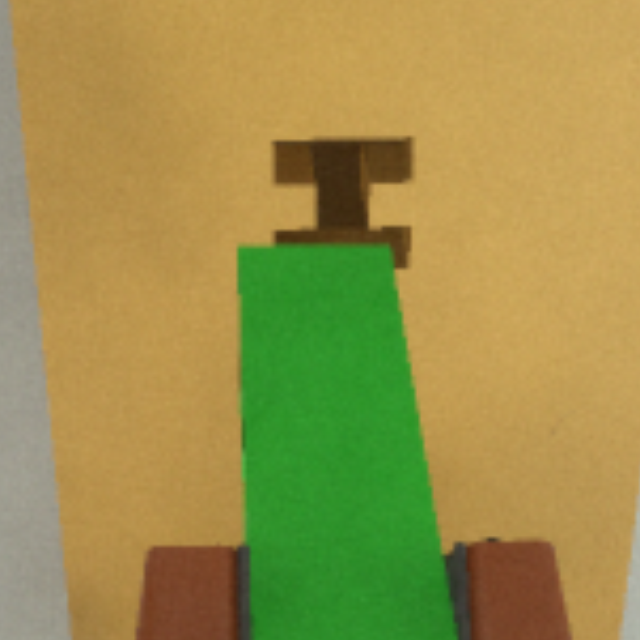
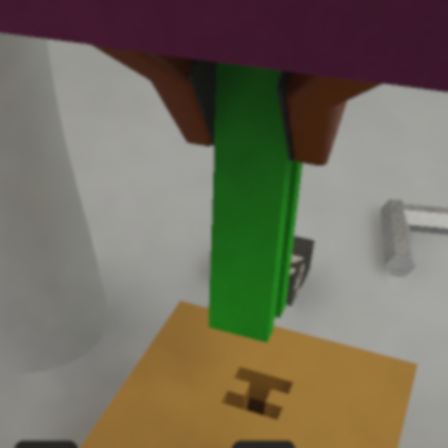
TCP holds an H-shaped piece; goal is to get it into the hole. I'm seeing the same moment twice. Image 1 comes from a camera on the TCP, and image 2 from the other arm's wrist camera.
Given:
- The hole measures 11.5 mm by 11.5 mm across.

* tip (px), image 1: (313, 314)
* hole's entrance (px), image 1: (342, 206)
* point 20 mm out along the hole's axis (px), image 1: (365, 323)
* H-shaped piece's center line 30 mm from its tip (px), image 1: (334, 542)
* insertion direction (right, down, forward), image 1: [-0.08, -0.63, 0.77]
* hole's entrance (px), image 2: (257, 392)
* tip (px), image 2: (247, 317)
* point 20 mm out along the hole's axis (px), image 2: (268, 313)
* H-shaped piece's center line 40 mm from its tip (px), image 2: (263, 105)
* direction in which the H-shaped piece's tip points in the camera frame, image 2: [0.02, 0.76, 0.64]
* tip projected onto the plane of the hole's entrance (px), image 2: (239, 387)
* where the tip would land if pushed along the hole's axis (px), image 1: (297, 209)

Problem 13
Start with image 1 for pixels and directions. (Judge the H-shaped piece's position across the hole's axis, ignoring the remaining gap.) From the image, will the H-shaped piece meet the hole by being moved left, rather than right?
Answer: No

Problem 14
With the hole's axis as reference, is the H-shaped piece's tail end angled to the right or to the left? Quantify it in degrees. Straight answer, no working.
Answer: left, 1.5°

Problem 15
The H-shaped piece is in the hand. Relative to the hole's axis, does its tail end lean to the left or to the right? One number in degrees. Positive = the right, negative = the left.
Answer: -1.5

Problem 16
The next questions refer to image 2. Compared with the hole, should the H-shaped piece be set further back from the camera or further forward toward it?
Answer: Further forward
